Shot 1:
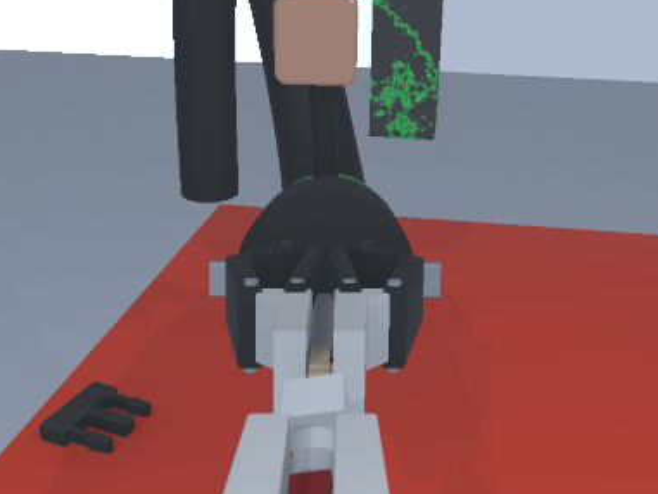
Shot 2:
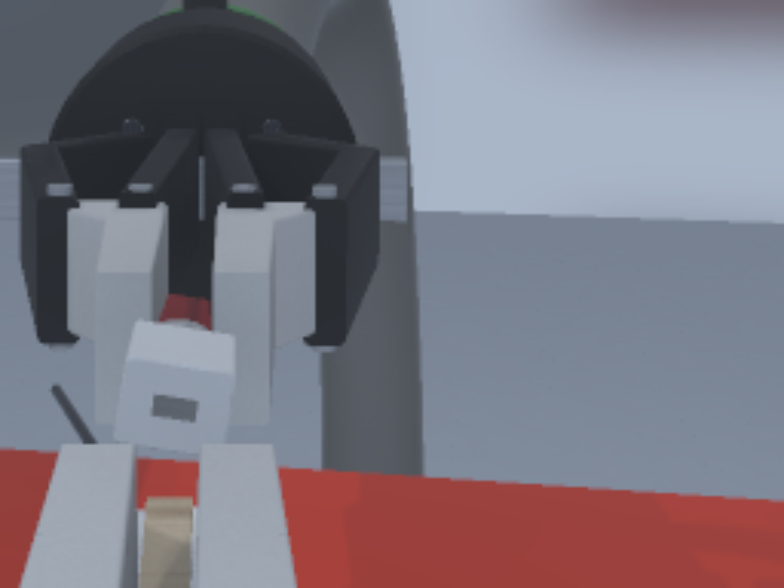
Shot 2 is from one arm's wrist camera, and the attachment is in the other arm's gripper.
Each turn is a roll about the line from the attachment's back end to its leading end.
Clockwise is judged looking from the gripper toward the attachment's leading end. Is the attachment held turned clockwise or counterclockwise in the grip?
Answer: Counterclockwise
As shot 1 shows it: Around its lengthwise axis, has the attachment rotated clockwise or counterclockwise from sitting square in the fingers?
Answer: Counterclockwise
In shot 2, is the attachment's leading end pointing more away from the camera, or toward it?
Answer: Toward
